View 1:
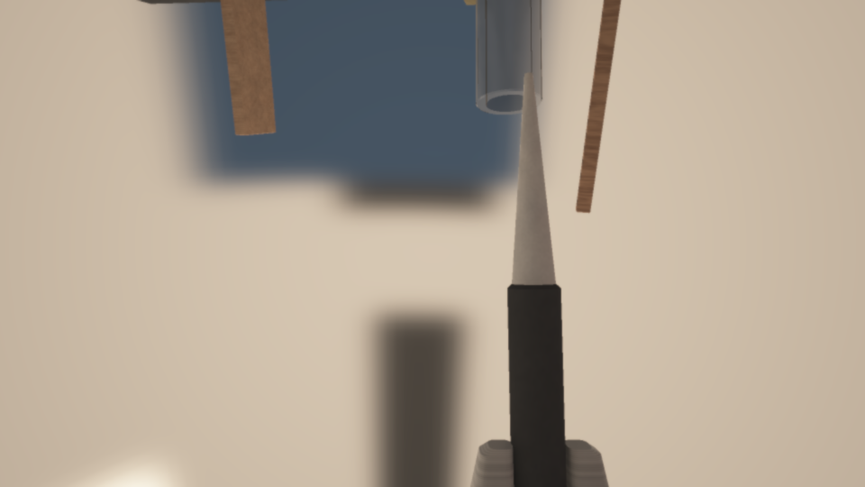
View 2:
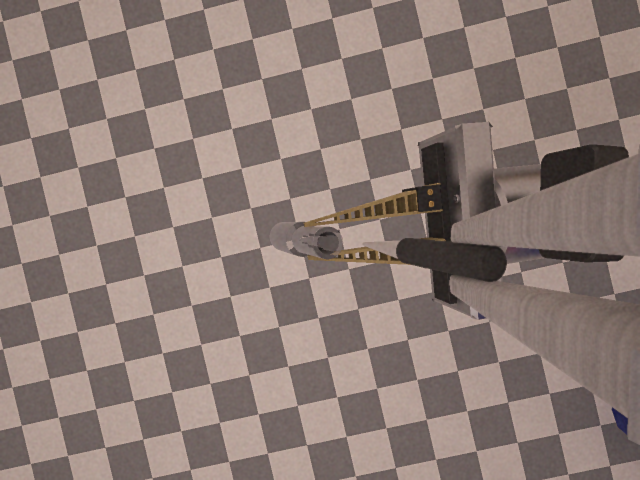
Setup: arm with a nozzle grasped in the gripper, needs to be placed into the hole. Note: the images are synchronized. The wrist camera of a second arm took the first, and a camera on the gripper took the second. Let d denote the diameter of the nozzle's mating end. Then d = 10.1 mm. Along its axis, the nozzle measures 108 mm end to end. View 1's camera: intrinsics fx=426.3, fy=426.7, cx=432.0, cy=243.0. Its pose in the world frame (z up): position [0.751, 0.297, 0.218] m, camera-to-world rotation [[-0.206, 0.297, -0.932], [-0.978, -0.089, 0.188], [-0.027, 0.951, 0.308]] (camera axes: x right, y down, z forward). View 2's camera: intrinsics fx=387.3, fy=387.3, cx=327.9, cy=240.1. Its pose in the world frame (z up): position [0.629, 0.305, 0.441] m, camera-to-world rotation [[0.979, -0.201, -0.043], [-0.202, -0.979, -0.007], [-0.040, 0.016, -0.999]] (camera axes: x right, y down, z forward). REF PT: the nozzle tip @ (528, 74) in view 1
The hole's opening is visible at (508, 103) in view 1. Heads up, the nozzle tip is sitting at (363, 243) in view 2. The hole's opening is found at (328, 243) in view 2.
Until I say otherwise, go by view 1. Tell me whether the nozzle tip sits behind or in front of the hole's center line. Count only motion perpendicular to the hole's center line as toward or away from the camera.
In front

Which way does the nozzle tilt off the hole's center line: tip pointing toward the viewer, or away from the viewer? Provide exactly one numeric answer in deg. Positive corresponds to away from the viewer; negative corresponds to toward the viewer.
0

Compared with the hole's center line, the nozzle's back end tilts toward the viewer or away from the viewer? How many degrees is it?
0 degrees

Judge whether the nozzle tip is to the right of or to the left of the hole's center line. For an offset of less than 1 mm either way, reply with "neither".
Right

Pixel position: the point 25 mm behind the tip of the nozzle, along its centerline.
(531, 177)

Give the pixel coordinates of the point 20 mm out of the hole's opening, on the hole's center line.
(509, 171)

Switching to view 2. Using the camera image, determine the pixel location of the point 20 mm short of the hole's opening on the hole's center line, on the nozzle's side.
(340, 244)

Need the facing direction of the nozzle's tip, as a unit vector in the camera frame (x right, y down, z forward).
[-0.32, -0.05, 0.95]

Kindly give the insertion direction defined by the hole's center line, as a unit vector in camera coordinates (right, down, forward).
[-0.32, -0.04, 0.95]

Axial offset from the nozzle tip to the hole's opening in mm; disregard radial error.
1.3 mm

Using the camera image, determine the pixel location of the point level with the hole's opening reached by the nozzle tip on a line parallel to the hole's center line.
(363, 243)

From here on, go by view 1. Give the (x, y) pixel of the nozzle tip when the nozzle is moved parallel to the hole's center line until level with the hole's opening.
(528, 69)

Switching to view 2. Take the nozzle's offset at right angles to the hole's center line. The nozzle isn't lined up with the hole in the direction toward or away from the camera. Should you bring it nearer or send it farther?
Nearer

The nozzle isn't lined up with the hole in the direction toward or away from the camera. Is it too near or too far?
Too far

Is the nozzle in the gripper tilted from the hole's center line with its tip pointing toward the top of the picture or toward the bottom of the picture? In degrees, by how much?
1 degree up
